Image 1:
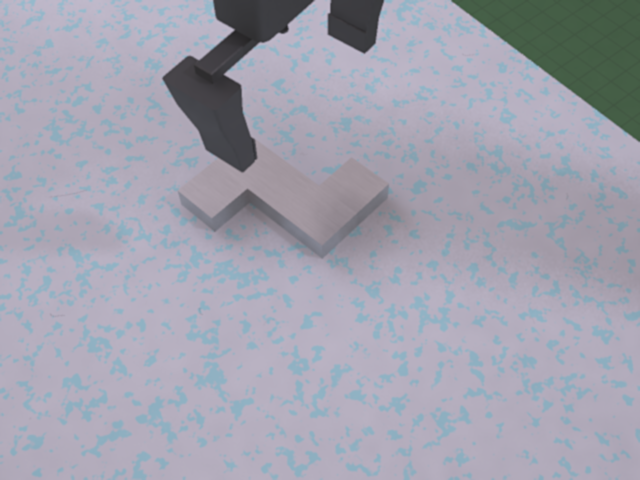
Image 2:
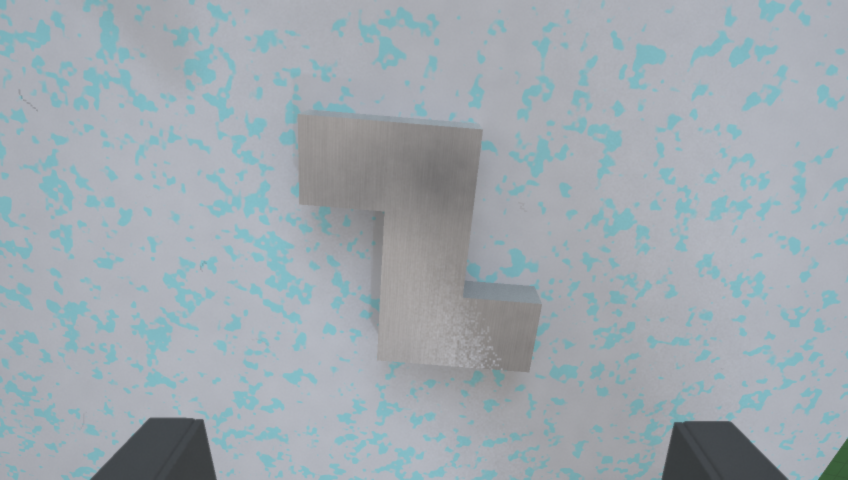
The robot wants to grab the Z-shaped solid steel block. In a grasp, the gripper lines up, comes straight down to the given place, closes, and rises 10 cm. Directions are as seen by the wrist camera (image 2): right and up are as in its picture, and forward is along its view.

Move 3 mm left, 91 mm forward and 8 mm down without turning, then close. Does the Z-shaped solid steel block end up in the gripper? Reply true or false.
false
